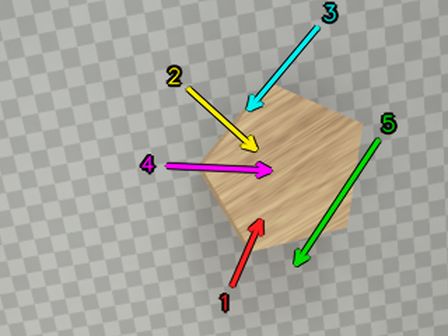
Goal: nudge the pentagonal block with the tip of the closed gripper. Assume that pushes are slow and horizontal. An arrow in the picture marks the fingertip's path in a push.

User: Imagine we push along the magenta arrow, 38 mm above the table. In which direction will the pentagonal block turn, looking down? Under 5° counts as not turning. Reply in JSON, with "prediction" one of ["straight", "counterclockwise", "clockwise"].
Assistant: {"prediction": "straight"}
